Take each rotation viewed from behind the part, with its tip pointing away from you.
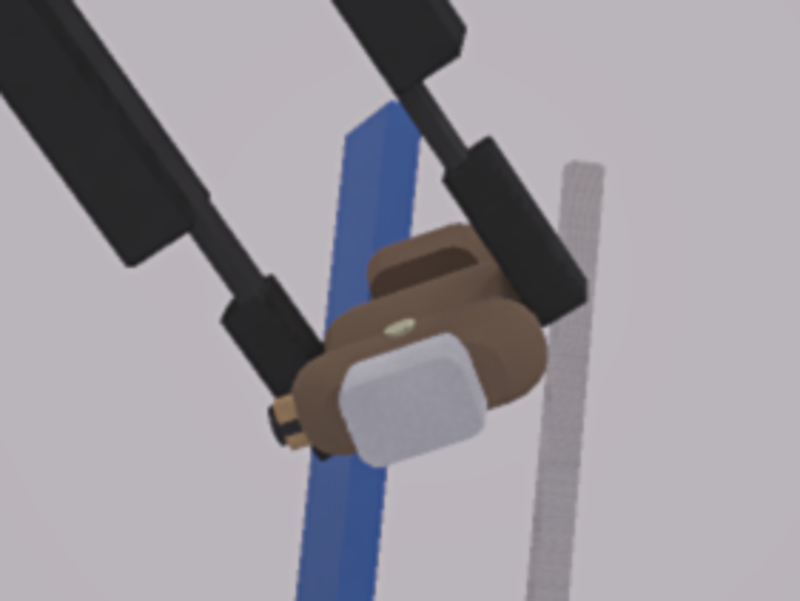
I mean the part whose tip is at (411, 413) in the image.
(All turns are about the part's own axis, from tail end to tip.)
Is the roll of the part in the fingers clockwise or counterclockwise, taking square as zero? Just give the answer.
counterclockwise
